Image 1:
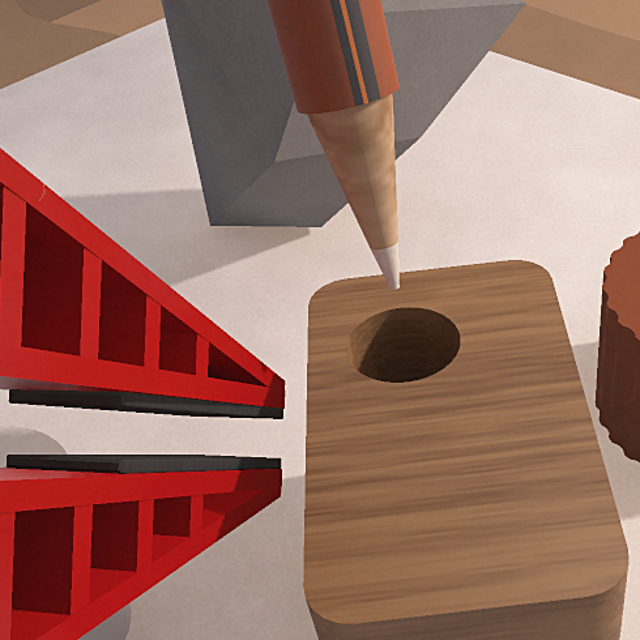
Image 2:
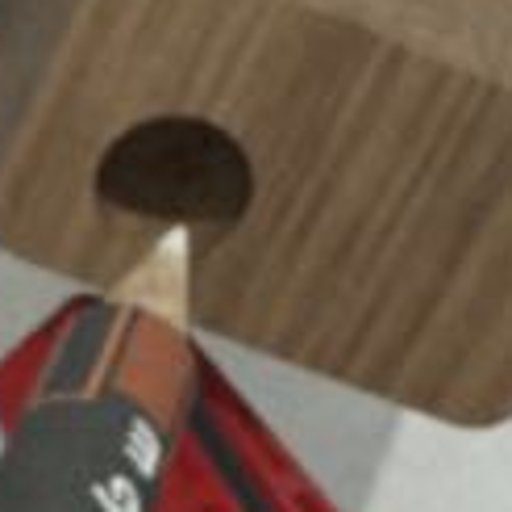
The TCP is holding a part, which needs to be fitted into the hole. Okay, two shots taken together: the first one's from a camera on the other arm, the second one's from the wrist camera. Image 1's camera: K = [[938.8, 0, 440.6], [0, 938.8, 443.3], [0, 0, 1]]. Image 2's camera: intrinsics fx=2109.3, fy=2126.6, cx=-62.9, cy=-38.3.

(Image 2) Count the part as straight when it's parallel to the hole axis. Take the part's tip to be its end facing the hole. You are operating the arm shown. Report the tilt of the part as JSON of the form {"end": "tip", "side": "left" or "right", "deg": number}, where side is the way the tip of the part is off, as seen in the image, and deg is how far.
{"end": "tip", "side": "right", "deg": 16}
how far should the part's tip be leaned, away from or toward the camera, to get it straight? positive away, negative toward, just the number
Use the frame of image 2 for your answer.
-5°
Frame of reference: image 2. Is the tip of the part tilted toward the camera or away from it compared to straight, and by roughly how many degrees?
Away from the camera, 5°
